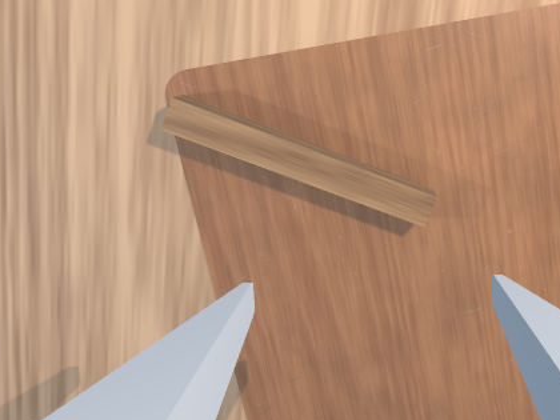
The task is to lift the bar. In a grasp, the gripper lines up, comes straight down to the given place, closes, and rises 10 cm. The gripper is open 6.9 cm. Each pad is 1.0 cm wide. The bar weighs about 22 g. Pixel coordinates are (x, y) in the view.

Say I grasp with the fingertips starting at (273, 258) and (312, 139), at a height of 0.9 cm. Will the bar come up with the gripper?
Yes
